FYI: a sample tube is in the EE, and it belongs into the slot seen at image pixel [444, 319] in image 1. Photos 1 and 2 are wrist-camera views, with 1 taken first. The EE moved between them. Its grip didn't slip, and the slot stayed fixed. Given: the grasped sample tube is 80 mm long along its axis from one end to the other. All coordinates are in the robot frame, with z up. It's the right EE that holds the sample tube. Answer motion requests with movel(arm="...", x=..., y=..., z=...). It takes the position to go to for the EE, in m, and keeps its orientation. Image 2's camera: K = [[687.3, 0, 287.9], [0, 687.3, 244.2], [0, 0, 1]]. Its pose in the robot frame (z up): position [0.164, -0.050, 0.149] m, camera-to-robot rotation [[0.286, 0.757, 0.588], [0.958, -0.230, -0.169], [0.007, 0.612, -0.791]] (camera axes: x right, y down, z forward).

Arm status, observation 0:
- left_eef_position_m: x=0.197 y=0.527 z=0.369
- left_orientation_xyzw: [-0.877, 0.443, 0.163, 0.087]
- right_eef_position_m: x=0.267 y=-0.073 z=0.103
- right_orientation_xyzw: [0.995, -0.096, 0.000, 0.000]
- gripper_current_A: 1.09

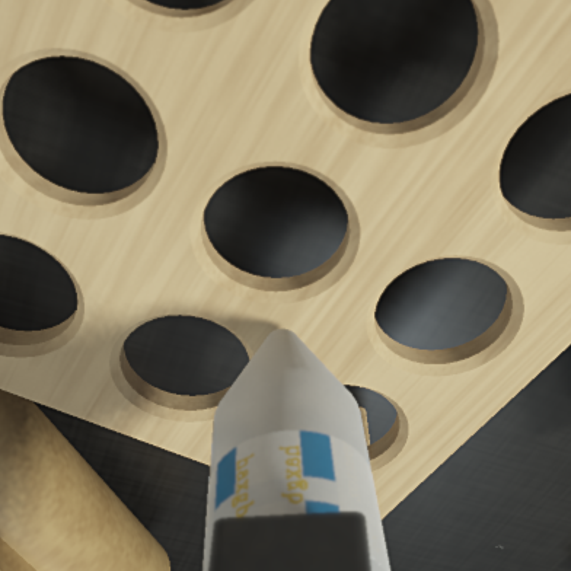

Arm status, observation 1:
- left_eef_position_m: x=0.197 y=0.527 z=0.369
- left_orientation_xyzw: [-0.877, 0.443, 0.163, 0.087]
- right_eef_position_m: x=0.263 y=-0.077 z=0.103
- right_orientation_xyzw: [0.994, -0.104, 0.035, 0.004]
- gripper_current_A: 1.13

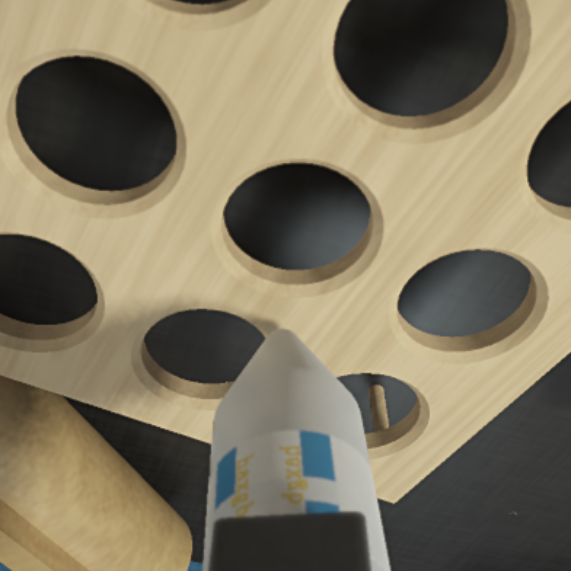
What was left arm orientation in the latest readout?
[-0.877, 0.443, 0.163, 0.087]

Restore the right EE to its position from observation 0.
movel(arm="right", x=0.267, y=-0.073, z=0.103)

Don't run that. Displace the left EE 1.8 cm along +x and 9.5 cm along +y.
movel(arm="left", x=0.215, y=0.622, z=0.369)
